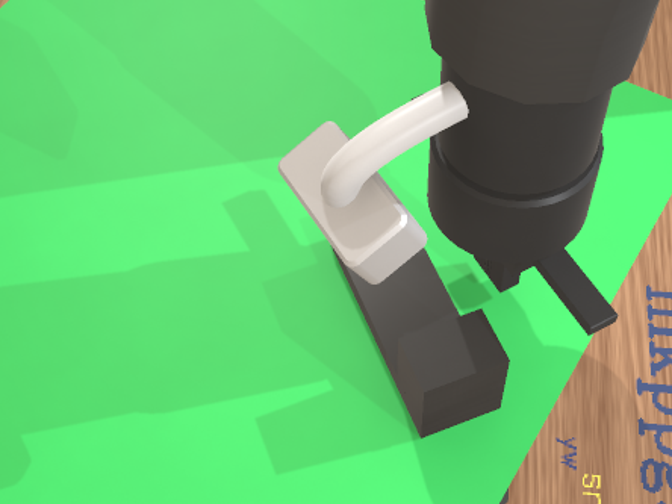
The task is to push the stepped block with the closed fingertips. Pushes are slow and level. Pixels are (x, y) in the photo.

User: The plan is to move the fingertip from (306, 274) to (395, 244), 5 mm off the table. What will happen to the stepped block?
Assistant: It slides, and turns clockwise by about 30° (seen from above).
